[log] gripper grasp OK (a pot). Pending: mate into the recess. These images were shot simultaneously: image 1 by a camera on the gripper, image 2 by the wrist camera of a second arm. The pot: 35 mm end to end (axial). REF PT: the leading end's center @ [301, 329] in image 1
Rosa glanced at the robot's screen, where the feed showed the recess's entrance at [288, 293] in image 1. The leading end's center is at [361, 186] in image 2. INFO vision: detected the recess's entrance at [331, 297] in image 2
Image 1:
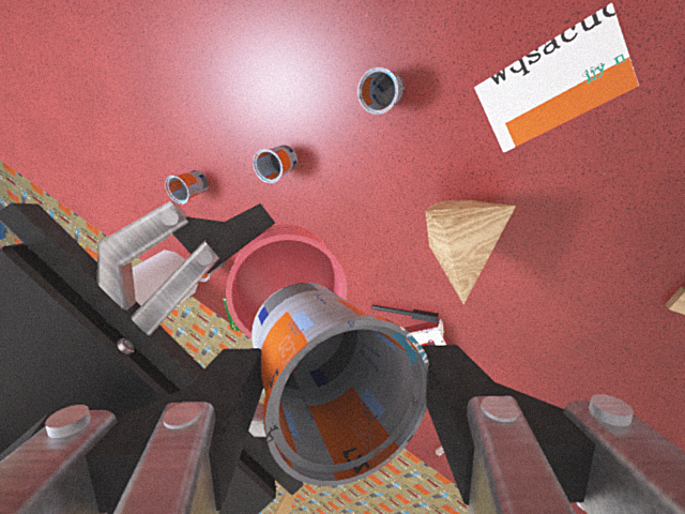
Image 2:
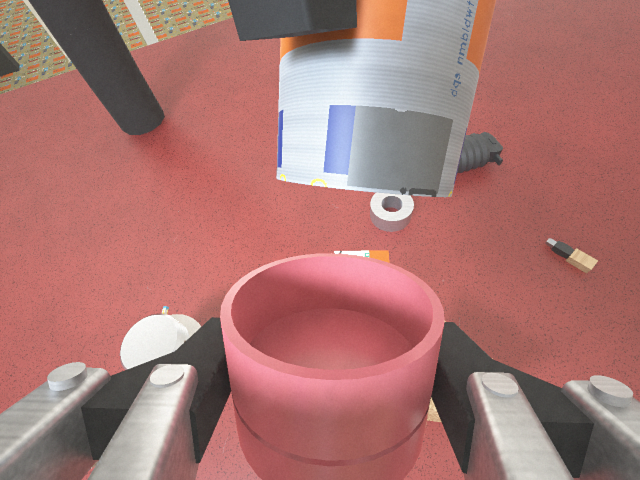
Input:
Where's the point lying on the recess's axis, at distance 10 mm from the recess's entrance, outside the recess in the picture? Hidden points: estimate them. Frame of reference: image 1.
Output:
[289, 304]

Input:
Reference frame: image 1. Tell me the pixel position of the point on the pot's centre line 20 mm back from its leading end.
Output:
[327, 365]

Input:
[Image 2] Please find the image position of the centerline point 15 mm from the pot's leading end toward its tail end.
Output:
[375, 77]

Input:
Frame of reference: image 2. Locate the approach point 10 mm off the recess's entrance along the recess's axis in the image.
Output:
[331, 244]

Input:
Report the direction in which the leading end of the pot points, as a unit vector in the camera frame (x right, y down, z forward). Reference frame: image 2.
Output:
[-0.09, 0.97, 0.23]

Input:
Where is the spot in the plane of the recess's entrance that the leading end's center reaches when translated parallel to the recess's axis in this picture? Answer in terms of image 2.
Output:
[356, 297]

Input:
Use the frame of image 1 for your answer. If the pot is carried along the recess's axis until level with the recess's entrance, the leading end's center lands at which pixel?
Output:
[296, 304]

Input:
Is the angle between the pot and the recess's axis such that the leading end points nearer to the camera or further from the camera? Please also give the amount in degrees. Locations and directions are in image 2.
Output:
10° nearer

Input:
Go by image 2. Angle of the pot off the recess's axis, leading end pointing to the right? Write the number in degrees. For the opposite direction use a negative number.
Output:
-5

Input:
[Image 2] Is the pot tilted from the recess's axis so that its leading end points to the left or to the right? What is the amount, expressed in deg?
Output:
5° left
